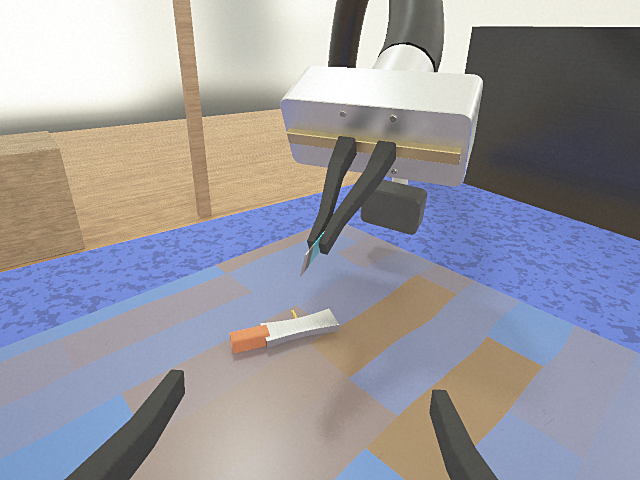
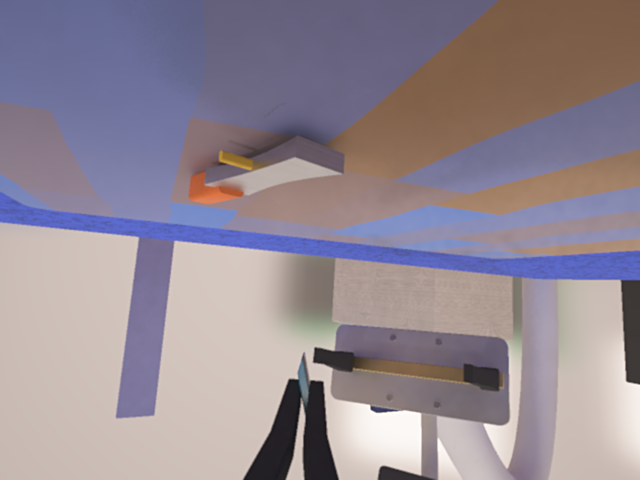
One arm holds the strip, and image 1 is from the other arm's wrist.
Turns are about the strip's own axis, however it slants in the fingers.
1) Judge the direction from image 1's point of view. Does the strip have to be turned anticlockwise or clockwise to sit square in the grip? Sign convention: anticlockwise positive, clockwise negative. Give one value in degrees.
14
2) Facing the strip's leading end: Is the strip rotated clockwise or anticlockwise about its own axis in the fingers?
clockwise
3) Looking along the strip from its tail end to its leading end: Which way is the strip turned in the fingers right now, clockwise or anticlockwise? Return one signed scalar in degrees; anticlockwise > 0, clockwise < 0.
14
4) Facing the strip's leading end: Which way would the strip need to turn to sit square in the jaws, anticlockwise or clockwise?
anticlockwise
